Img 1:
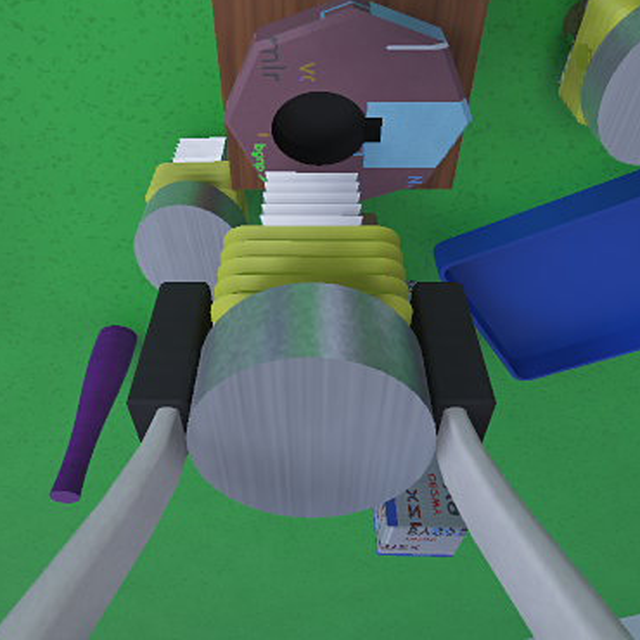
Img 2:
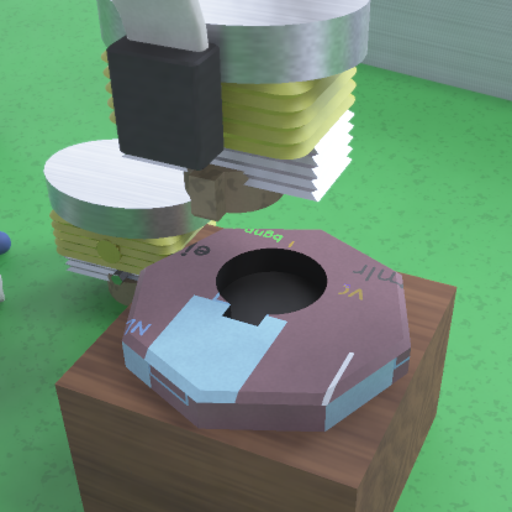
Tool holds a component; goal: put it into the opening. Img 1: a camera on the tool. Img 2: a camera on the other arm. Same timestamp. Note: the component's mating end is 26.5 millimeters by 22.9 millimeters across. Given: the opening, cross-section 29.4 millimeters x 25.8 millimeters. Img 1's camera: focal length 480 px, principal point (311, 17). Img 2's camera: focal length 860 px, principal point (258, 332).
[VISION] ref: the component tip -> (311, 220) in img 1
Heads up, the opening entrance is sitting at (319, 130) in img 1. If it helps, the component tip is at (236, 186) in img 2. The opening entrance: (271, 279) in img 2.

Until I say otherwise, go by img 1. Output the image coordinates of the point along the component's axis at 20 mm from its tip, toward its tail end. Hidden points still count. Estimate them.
(311, 304)
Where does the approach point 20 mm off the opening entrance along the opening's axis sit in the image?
(320, 189)
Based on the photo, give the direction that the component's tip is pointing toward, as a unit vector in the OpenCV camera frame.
[0.00, -0.47, 0.88]
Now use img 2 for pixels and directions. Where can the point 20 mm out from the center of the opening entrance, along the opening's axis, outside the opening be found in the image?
(270, 204)
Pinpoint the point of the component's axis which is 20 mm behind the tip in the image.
(233, 101)
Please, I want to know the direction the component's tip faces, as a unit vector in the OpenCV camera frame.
[0.02, 0.77, 0.64]
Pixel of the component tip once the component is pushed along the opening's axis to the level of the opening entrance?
(239, 265)
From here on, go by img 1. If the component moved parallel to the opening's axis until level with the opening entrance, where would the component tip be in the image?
(311, 155)
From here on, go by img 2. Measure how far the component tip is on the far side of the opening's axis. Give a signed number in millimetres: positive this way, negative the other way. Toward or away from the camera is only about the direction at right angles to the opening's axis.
+6.0
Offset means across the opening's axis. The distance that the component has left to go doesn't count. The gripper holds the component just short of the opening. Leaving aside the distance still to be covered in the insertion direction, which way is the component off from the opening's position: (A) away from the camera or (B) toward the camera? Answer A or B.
A
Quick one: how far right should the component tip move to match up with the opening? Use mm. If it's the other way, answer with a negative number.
+7.3
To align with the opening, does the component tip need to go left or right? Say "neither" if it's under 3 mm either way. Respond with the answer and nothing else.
right
